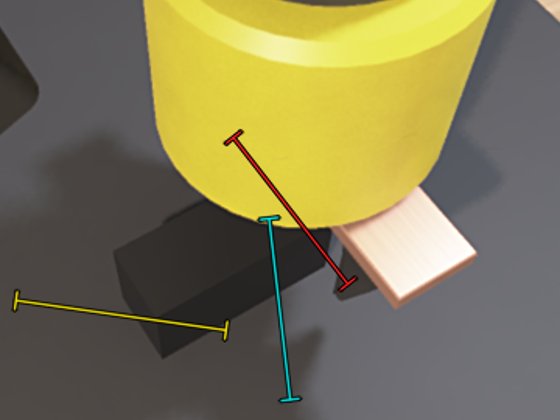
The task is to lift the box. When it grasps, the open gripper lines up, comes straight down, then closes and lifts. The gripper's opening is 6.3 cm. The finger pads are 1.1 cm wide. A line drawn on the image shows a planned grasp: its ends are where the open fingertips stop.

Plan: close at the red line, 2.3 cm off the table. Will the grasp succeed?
Yes.
